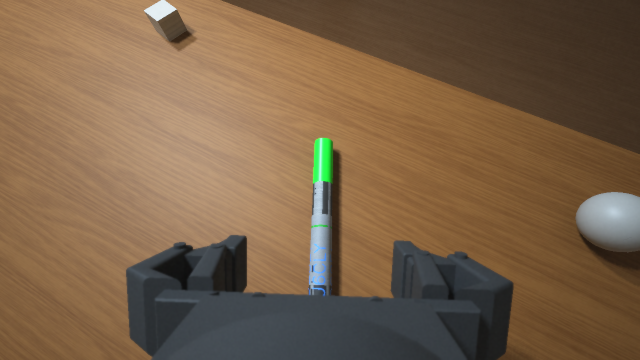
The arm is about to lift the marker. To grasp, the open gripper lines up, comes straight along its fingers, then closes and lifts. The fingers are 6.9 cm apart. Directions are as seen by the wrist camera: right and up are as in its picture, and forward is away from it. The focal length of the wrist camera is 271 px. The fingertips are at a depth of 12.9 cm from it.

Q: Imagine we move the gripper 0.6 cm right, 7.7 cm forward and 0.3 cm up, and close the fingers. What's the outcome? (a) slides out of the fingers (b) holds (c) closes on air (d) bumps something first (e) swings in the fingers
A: b

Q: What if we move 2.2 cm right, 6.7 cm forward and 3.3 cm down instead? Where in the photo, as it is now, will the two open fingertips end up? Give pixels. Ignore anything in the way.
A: (302, 278) and (397, 282)

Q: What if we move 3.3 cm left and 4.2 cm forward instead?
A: (212, 241) and (321, 245)
